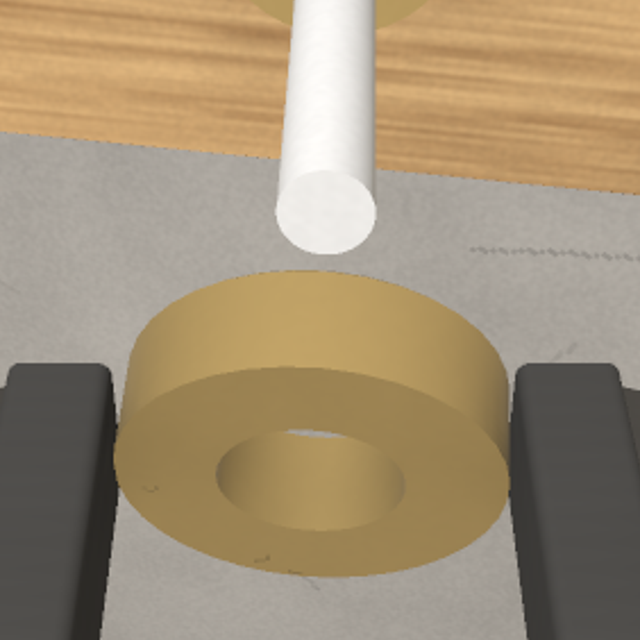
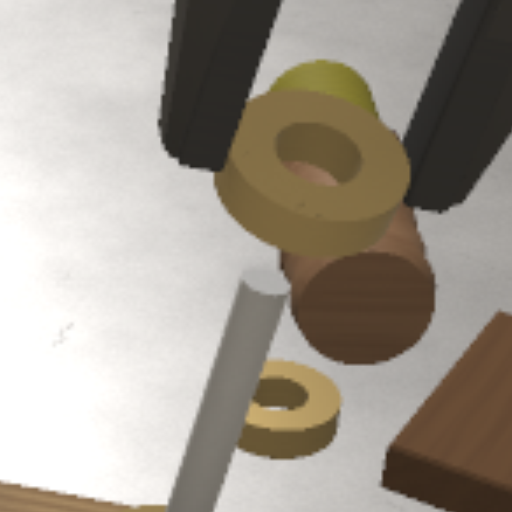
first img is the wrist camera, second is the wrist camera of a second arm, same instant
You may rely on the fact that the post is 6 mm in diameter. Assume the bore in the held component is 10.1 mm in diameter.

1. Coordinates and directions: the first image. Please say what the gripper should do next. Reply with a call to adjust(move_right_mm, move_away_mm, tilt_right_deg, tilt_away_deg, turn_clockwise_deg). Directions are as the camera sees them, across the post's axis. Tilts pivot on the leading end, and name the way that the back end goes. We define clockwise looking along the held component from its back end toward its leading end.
adjust(0.0, -2.5, 2, -16, 0)
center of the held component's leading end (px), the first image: [318, 387]
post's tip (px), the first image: [326, 213]
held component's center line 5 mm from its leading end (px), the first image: [312, 464]
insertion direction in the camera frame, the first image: [0.03, -0.64, 0.77]
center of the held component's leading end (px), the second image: [302, 192]
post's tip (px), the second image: [266, 281]
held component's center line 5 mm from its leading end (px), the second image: [315, 160]
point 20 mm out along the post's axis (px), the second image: [315, 133]
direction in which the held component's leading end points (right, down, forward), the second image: [-0.14, 0.62, 0.77]
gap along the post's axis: 13.6 mm
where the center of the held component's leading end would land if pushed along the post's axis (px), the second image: [268, 292]
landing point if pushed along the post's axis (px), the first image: [324, 247]
